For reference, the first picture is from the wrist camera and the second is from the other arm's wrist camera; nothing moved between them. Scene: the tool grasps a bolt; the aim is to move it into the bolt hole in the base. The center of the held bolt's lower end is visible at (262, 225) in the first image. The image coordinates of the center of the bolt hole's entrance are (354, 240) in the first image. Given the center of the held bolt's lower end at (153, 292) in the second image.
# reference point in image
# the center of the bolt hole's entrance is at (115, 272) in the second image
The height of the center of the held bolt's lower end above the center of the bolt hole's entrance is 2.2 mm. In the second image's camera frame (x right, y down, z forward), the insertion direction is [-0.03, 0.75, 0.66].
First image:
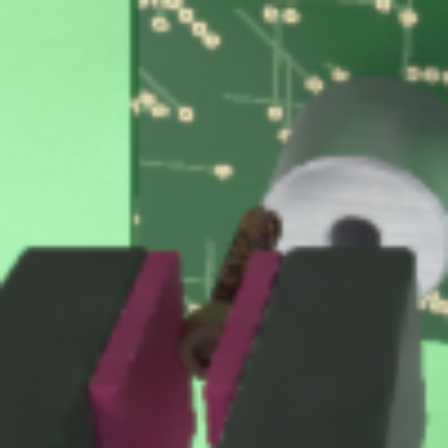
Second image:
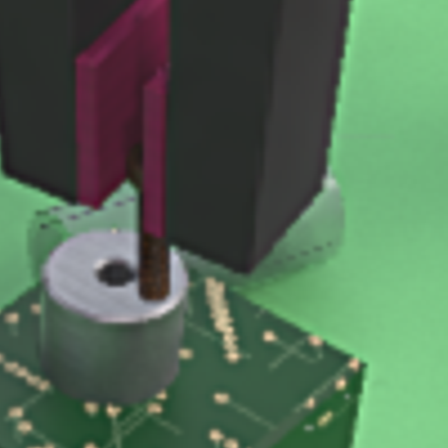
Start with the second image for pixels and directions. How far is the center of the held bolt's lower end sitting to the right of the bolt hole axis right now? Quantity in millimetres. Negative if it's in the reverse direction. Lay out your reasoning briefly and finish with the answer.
Tip at (153, 292), bolt hole at (115, 272)
Gap along the axis ≈ 2.2 mm
Pushed straight in, it lands at (151, 311)
Its miss has a component of 39.5 px right
Scale that way ≈ 10.97 px/mm
Offset = 39.5 / 10.97 = 3.6 mm
Answer: 3.6
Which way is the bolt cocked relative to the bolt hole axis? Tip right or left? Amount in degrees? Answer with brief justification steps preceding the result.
Tip at (153, 292)
10 mm back along its center line: (153, 209)
If it were straight, that would be at (161, 204)
The difference has a component of 7.3 px left
At about 11.56 px/mm, that's 7.3 / 11.56 = 0.6 mm
Its rear end leans asin(0.6 / 10) = 3° that way, so its tip points right
Answer: Right, 3°
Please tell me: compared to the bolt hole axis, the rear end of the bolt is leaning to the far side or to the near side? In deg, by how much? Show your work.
Tip at (153, 292)
10 mm back along its center line: (153, 209)
If it were straight, that would be at (161, 204)
The difference has a component of 5.1 px to the near side
At about 7.03 px/mm, that's 5.1 / 7.03 = 0.7 mm
Its rear end leans asin(0.7 / 10) = 4° that way, so its tip points to the far side
Answer: Near side, 4°
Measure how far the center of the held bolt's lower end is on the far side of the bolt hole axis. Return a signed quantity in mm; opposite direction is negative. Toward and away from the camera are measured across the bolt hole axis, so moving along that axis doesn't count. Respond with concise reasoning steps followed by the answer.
The second image: tip at (153, 292), bolt hole at (115, 272)
The first image: tip at (262, 225), bolt hole at (354, 240)
Let g be the gap along the axis, d the offset away from the second image's camera, and s the offset to the right in the second image
s ≈ 3.6 mm
In the second image it looks -1.6 mm out along the axis: 0.78 g + 0.63 d - 0.01 s = -1.6
In the first image it looks -6.2 mm across the axis (right is positive): 0.73 d - 0.68 s = -6.2
Solving: g = 2.1 mm, d = -5.1 mm
Answer: -5.1
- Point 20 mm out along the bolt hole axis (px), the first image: (298, 427)
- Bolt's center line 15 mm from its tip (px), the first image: (216, 344)
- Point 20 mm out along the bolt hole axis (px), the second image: (128, 92)
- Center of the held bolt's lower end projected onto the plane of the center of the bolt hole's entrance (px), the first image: (268, 206)
